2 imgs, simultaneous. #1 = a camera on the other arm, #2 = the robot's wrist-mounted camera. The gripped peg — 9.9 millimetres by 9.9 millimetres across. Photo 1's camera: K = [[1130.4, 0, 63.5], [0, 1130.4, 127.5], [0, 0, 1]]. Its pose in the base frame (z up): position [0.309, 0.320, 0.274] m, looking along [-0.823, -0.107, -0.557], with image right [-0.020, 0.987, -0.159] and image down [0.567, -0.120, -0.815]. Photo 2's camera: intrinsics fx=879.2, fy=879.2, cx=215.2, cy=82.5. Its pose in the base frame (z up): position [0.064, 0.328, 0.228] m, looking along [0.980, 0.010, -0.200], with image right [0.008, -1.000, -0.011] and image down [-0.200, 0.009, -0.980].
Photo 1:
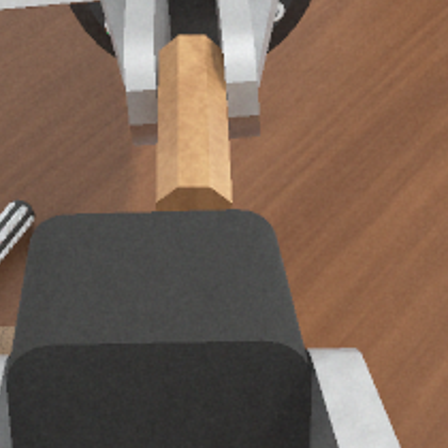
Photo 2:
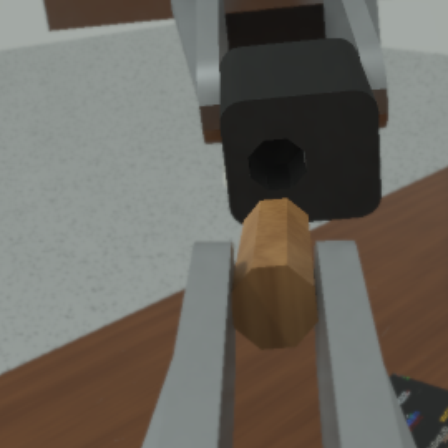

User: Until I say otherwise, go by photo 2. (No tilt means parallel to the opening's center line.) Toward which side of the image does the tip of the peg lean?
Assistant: Right
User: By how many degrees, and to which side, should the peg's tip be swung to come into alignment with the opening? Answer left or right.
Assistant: 2 degrees, left
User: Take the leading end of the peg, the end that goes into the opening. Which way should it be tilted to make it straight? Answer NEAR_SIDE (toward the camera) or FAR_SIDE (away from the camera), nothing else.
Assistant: NEAR_SIDE
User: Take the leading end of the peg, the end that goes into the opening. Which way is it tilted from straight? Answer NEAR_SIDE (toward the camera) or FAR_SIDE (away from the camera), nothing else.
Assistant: FAR_SIDE
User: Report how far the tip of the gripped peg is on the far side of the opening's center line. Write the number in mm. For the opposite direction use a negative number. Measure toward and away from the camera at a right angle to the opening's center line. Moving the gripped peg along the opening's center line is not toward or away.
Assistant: -1.1
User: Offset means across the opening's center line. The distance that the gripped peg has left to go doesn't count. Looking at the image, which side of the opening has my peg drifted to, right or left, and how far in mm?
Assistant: Left, 1.3 mm
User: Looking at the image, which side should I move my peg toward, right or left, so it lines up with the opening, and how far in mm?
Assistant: Right, 1.3 mm
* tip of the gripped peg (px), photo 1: [193, 213]
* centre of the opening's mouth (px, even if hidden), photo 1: [193, 313]
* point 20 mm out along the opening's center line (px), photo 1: [184, 230]
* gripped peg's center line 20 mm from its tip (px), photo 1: [192, 116]
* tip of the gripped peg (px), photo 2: [277, 230]
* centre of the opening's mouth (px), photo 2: [277, 164]
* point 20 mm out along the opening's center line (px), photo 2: [285, 226]
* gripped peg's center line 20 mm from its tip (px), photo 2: [275, 272]
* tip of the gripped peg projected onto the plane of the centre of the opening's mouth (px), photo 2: [269, 160]
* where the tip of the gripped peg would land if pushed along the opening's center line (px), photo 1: [204, 304]
